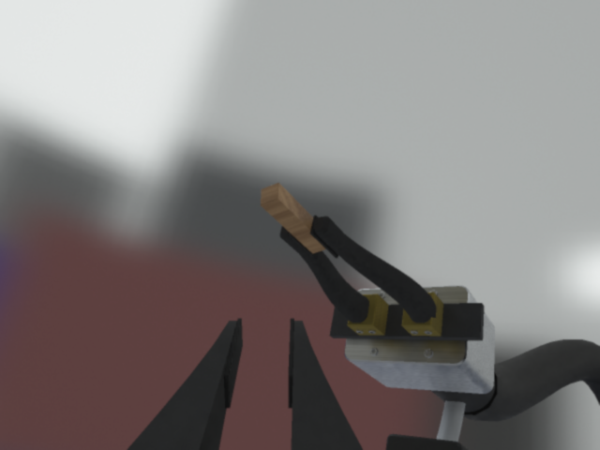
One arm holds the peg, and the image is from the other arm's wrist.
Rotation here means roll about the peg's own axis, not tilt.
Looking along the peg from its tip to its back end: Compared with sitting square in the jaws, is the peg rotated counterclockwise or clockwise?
Counterclockwise
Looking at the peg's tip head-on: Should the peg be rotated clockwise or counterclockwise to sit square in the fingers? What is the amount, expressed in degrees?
Clockwise, 14°
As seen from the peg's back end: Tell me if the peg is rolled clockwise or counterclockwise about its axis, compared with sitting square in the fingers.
Clockwise
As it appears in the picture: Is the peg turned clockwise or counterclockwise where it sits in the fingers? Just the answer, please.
Counterclockwise
